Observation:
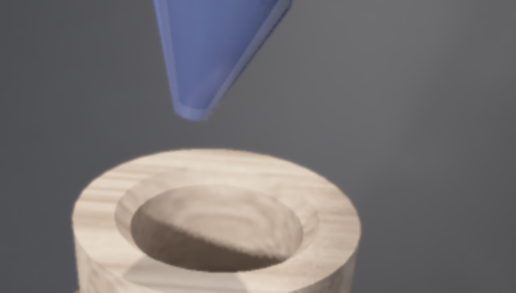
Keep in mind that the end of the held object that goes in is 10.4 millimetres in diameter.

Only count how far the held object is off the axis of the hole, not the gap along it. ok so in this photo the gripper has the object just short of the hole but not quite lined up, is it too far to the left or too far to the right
too far to the left
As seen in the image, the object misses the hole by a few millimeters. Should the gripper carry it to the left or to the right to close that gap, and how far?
To the right, 2 mm
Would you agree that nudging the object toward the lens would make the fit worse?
No
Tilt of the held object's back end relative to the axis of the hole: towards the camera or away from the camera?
away
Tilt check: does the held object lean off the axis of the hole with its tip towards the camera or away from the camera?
towards
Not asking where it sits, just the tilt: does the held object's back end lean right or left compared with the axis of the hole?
right
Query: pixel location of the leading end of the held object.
[191, 114]
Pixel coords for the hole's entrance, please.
[217, 213]
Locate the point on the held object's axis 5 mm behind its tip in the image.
[206, 48]
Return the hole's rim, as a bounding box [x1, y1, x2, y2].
[129, 172, 304, 263]
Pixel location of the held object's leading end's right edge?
[207, 118]
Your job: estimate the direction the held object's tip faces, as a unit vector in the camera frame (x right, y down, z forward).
[-0.25, 0.81, 0.54]
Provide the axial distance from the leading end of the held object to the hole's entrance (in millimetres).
8
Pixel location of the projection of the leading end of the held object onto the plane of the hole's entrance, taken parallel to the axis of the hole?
[189, 201]
